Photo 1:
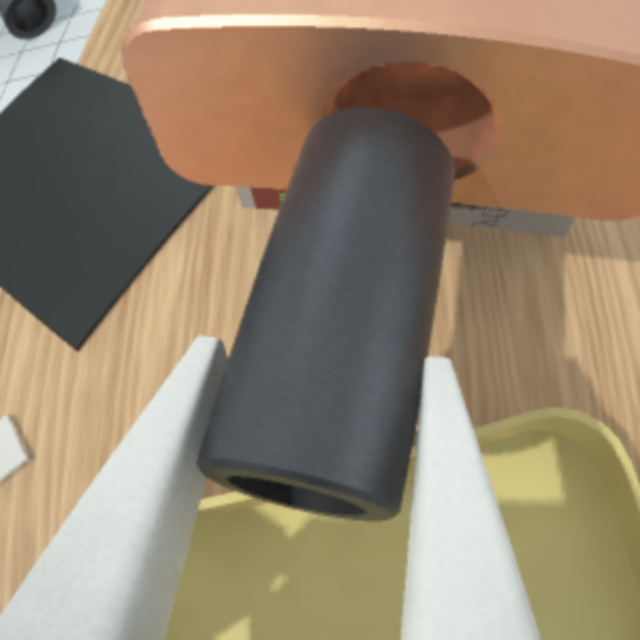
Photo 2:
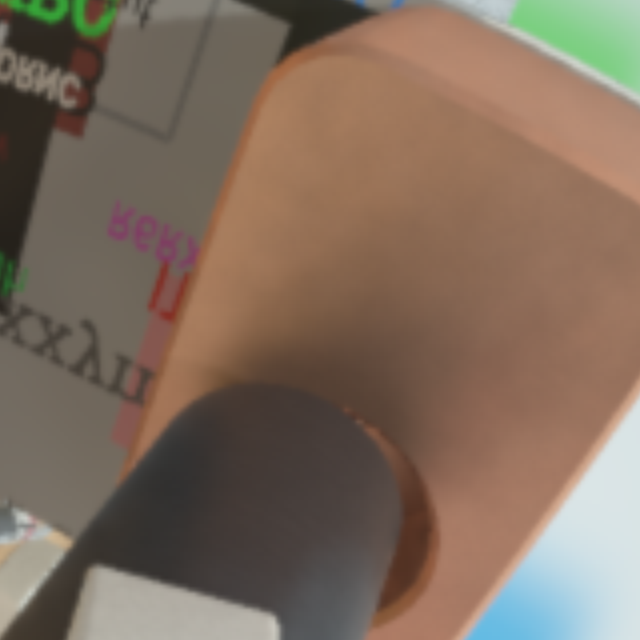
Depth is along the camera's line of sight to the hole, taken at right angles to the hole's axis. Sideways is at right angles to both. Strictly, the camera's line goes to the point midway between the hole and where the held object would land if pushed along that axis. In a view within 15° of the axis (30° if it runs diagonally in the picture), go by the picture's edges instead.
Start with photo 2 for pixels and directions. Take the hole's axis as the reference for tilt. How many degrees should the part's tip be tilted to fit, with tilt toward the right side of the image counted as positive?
3°
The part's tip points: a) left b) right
a
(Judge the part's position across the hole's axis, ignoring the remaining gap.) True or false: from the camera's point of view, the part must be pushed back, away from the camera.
True
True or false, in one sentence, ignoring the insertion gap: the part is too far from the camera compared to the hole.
False, it is not too far from the camera.
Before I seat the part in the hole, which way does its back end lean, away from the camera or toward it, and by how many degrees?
Toward the camera, by 6 degrees.
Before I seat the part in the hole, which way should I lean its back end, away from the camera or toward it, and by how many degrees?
Away from the camera, by 6 degrees.
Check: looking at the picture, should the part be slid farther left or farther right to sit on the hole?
Farther right
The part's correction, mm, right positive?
4 mm
